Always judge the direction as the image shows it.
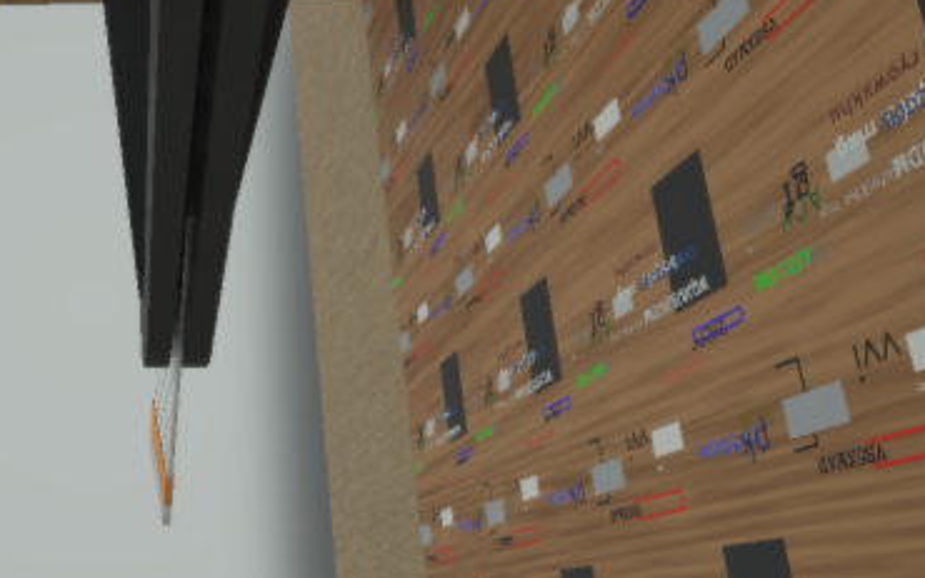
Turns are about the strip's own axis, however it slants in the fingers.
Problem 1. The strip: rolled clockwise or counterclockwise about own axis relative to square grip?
counterclockwise
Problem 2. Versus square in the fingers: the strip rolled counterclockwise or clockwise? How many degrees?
counterclockwise, 4°
